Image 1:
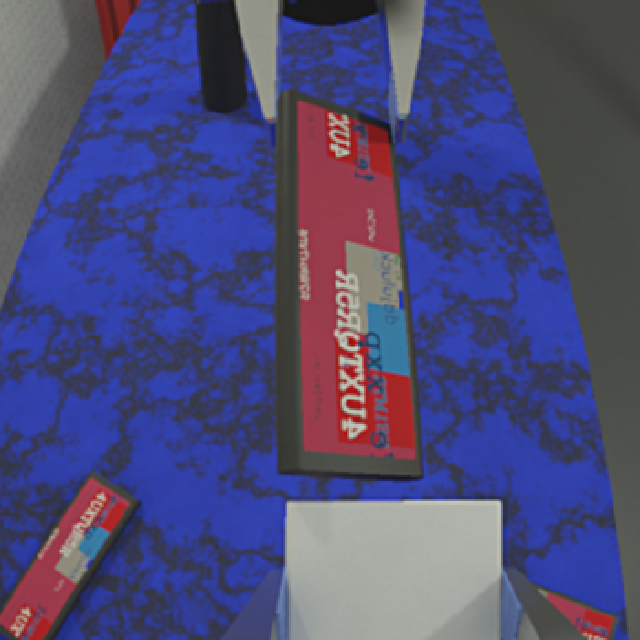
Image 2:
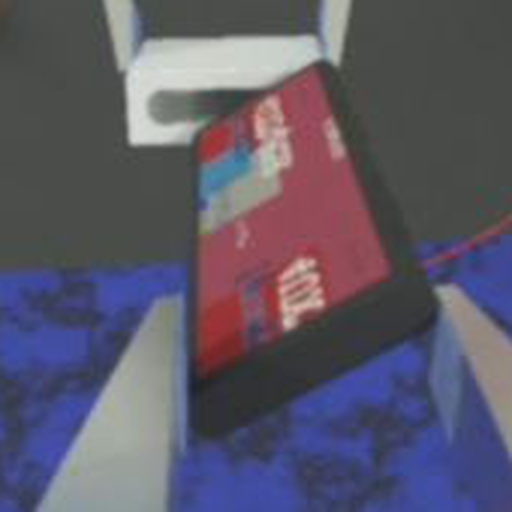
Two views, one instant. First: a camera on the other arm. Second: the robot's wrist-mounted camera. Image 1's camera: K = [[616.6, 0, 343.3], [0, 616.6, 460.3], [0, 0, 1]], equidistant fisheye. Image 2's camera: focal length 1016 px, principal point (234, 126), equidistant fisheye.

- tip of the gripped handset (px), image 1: (354, 476)
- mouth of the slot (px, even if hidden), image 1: (392, 504)
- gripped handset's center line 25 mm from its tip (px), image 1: (350, 390)
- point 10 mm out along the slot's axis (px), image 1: (392, 468)
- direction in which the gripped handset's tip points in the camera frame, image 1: [0.04, 0.98, -0.19]
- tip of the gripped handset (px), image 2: (265, 108)
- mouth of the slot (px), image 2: (227, 107)
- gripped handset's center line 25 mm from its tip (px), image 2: (270, 139)
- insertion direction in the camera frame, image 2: [0.02, -0.27, 0.96]
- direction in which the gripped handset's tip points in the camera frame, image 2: [-0.03, -0.33, 0.95]
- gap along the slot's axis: 8 mm
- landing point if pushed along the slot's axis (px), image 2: (264, 102)
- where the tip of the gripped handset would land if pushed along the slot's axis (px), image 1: (354, 503)
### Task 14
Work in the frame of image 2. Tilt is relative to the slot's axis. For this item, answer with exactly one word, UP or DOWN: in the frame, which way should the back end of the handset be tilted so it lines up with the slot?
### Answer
UP
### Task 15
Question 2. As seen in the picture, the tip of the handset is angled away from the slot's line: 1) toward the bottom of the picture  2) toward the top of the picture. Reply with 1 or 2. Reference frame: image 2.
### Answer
2
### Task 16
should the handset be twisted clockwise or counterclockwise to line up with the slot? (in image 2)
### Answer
clockwise
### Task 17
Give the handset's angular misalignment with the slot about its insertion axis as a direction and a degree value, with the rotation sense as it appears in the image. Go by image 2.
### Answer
anticlockwise 30.1 deg
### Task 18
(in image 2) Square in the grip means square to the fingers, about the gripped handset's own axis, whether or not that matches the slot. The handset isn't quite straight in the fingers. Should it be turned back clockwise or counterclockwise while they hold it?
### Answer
It should be turned back clockwise, 30.1 degrees.
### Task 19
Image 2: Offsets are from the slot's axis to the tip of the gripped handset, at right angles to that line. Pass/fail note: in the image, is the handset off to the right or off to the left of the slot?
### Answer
Off to the right
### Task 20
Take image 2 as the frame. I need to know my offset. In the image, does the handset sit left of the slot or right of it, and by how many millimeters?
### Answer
Right of it, 11 mm
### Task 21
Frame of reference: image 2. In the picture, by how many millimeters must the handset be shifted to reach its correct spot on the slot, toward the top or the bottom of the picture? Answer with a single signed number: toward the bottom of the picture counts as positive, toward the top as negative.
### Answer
+2 mm
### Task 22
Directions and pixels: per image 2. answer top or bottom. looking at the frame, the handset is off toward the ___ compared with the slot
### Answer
top
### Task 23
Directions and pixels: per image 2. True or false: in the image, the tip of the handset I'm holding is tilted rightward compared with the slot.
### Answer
False
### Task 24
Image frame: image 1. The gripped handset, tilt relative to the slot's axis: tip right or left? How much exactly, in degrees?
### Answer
2.5 deg right
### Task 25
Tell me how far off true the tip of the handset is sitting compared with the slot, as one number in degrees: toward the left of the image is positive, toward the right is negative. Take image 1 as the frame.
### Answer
-2.5°
